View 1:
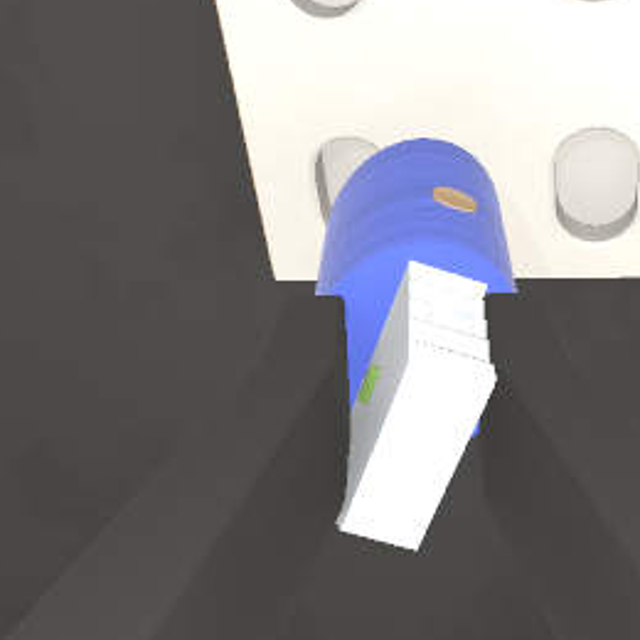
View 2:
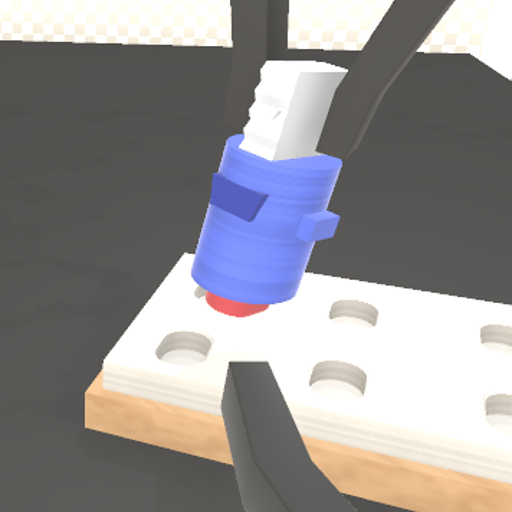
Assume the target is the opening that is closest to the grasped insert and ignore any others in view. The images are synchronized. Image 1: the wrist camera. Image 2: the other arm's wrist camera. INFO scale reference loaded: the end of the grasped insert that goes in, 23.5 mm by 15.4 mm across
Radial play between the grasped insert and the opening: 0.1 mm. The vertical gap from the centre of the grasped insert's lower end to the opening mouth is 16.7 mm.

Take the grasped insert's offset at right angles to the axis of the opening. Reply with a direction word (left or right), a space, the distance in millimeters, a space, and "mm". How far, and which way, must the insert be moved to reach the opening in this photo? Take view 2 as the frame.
left 15 mm
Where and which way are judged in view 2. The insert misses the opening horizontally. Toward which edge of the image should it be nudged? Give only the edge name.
left
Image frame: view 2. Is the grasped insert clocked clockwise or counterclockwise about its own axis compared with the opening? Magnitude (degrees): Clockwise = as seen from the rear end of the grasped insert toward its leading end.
Clockwise, 25°
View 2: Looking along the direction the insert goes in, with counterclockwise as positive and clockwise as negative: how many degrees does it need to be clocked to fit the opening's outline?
25°
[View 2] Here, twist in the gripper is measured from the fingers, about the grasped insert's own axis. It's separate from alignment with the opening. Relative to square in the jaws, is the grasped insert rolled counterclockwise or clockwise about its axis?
Clockwise
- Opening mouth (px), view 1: (354, 196)
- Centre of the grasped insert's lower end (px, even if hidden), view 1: (411, 220)
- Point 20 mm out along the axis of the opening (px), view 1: (332, 245)
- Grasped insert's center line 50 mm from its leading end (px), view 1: (412, 364)
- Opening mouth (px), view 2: (183, 345)
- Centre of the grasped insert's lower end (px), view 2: (236, 303)
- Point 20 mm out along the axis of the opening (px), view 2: (188, 289)
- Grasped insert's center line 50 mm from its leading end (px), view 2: (286, 147)
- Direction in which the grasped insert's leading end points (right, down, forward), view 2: [-0.17, 0.88, 0.44]
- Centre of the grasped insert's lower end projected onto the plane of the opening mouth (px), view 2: (231, 350)
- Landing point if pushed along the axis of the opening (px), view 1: (425, 179)
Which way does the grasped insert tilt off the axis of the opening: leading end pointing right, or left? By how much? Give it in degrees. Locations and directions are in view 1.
Left, 7°
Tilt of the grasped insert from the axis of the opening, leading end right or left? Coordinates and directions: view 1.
Left
